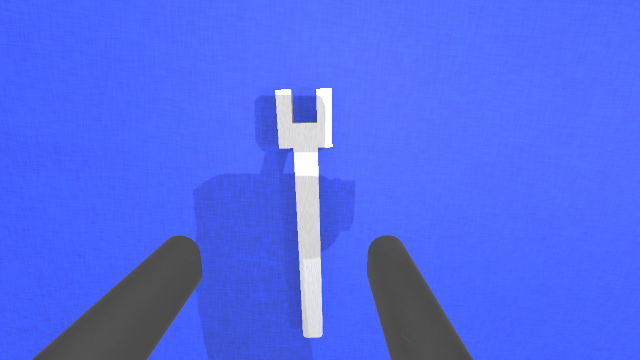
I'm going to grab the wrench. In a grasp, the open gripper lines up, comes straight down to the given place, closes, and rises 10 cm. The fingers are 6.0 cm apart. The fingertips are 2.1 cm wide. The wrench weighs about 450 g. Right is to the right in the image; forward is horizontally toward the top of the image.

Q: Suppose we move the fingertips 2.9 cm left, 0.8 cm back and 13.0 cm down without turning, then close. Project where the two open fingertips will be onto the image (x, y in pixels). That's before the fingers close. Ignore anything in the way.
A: (233, 182) and (304, 182)

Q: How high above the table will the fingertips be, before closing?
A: 0.7 cm

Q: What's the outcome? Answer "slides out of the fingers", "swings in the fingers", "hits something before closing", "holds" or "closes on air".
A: hits something before closing

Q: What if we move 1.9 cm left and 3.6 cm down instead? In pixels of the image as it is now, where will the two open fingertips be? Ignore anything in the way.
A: (195, 220) and (316, 220)

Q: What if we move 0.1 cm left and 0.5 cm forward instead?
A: (198, 246) and (364, 246)

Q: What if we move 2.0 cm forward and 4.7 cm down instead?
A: (236, 175) and (352, 175)

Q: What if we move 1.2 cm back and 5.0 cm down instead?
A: (242, 229) and (350, 229)
